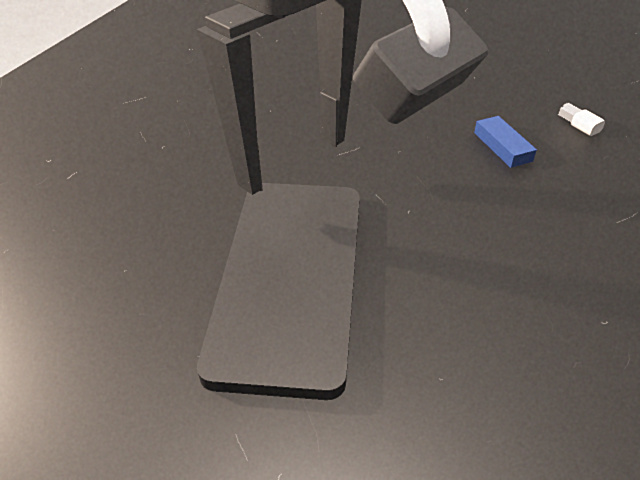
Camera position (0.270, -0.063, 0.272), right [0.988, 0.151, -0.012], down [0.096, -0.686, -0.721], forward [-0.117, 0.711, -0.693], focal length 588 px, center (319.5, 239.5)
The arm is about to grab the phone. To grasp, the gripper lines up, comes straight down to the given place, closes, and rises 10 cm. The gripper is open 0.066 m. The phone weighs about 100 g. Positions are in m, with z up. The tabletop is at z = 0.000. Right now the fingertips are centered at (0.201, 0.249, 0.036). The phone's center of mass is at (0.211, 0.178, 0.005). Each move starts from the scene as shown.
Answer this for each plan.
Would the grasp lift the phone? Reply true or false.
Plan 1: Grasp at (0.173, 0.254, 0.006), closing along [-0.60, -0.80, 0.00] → false
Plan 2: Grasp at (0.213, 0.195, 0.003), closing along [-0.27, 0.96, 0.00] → false
